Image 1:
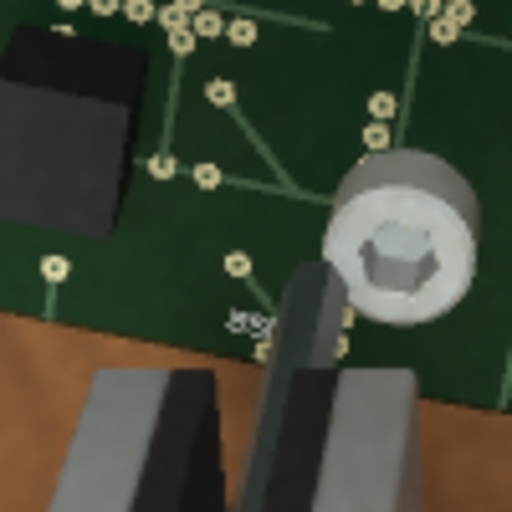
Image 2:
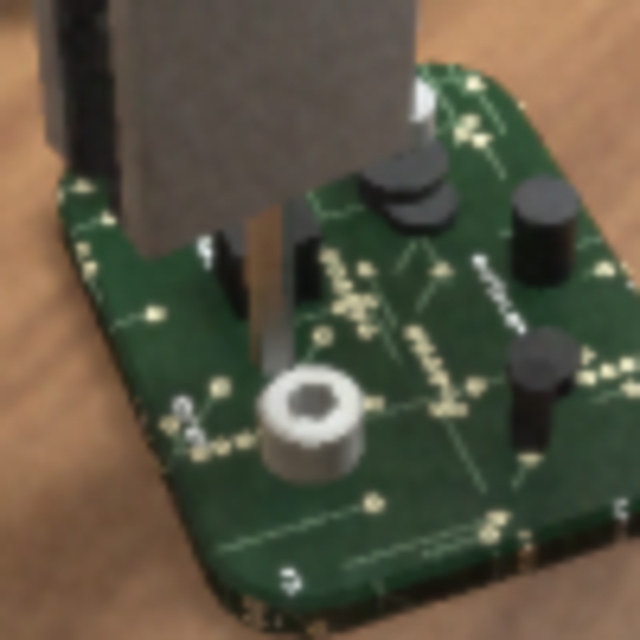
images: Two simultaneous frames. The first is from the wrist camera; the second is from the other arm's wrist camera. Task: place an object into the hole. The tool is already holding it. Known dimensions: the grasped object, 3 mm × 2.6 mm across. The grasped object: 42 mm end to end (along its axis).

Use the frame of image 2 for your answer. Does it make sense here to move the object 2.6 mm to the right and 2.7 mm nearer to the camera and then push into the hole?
Not yet. Roll the object 13 degrees clockwise, as seen from its tail end. Then make that move, and slide it straight in.

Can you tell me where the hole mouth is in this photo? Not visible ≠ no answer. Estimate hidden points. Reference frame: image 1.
(398, 260)

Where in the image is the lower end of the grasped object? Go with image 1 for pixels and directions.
(317, 285)

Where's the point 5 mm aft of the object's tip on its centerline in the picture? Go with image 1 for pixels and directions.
(306, 334)

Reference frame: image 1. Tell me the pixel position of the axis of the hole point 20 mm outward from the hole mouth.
(361, 468)

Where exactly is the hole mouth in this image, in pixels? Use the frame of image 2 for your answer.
(311, 400)

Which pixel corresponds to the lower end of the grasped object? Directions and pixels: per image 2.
(272, 361)

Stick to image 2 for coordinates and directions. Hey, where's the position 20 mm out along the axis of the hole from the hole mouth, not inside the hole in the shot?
(311, 187)

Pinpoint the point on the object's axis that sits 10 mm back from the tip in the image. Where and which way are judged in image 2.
(270, 258)

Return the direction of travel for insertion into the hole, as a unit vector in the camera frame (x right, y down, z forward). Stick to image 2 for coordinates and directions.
[-0.09, 0.75, 0.66]

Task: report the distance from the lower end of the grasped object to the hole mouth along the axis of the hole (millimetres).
1.1

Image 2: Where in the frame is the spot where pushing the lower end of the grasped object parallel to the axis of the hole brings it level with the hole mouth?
(272, 372)

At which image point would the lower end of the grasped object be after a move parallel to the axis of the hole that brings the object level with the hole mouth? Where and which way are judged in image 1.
(319, 275)

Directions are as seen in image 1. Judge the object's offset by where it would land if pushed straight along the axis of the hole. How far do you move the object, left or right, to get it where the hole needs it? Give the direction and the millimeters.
3.4 mm right

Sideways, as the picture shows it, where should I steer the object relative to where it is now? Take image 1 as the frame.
Further right

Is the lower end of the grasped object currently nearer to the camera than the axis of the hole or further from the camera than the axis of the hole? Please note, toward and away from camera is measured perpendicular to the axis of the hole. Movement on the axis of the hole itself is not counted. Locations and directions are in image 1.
Further
